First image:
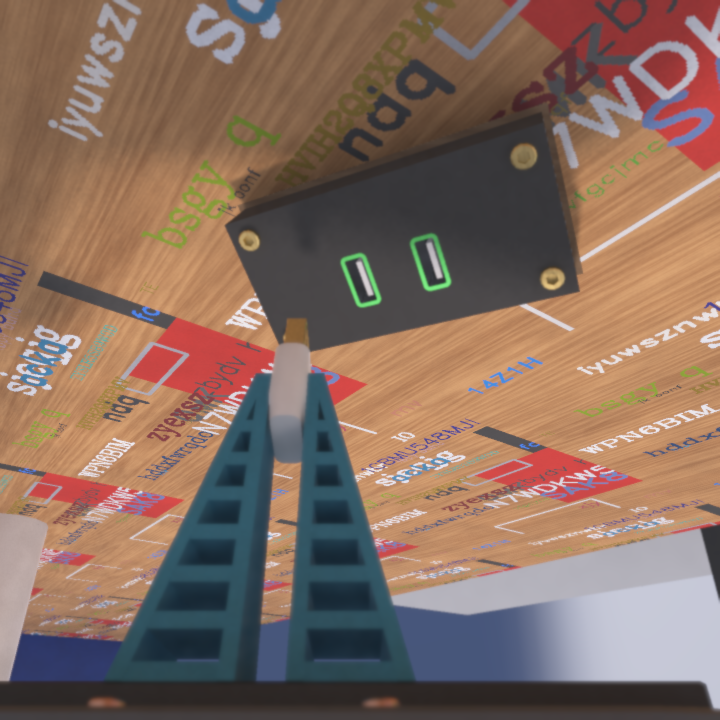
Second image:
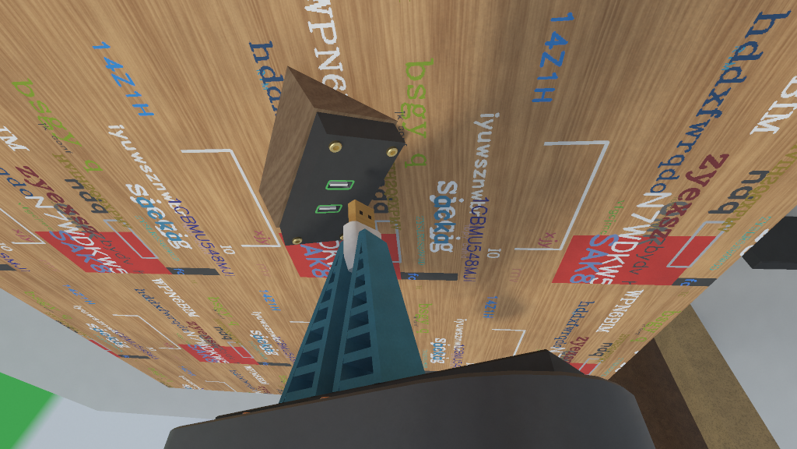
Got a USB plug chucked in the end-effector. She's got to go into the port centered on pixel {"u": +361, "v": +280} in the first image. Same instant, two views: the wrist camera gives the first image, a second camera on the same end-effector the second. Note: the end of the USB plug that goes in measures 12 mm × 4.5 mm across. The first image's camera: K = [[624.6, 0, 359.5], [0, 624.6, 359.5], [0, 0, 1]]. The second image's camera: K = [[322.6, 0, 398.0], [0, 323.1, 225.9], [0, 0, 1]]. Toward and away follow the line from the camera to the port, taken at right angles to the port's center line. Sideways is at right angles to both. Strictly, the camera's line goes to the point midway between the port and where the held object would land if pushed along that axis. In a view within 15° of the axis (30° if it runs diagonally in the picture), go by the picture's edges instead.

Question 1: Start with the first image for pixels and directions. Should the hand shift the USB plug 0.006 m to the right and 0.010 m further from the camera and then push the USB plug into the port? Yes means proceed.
No. That move goes the wrong way. Swing the USB plug's back end 17 degrees to the left and 5 degrees nearer to the camera, pivoting on its tip. Turn it 22 degrees anticlockwise, as seen from its back end. Shift the USB plug 0.006 m to the right and 0.010 m nearer to the camera. Then slide it straight in.
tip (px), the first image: (298,337)
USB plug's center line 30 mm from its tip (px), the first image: (288,434)
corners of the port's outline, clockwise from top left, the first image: (344,261), (361,256), (377,299), (360,304)
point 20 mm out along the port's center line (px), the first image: (342,314)
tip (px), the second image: (361,206)
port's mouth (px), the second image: (340,184)
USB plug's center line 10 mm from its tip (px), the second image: (362,225)
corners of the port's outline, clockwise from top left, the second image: (330,181), (352,181), (349,188), (327,188)
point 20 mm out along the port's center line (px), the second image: (353,216)
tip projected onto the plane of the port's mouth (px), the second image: (344,168)
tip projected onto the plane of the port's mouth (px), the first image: (325,296)
